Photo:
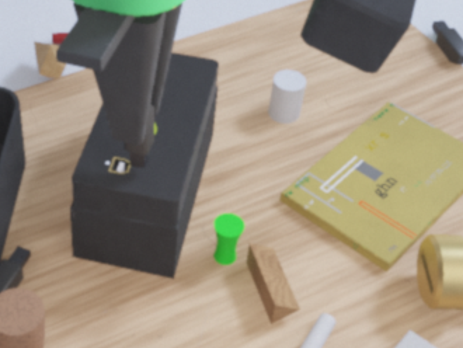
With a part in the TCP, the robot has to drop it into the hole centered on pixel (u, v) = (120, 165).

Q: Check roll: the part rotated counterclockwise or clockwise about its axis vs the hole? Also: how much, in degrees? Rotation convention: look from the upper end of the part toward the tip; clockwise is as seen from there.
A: Hard to tell from this view: probably between 25° clockwise and 4° counterclockwise. A closer look or another angle would help.
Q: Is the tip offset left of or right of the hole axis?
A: right
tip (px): (139, 162)
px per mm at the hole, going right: 2.0
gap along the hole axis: 6.0 mm
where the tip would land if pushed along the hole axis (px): (139, 170)
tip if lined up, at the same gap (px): (120, 157)
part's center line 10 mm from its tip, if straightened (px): (139, 148)
